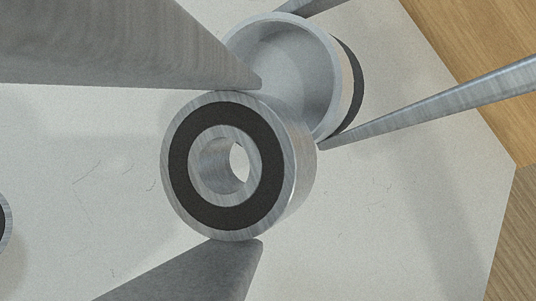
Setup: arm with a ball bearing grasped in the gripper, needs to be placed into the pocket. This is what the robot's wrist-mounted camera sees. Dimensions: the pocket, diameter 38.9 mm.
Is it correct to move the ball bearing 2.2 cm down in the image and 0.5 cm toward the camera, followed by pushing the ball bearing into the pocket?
No. That move goes the wrong way. Shift the ball bearing 2.2 cm up in the image and 0.5 cm toward the camera. Then slide it straight in.
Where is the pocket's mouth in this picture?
x=270, y=83
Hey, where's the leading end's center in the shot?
x=252, y=159
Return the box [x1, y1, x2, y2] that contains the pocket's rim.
[214, 20, 333, 146]
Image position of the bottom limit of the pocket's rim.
x=277, y=146
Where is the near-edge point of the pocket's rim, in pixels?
x=332, y=74
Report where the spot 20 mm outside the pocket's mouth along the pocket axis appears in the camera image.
x=245, y=81
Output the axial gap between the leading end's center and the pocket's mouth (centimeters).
1.1 cm
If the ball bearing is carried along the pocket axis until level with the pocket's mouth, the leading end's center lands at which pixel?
x=265, y=155
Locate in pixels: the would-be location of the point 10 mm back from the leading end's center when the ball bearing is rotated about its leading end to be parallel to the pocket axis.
x=238, y=163
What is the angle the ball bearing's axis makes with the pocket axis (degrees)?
2°
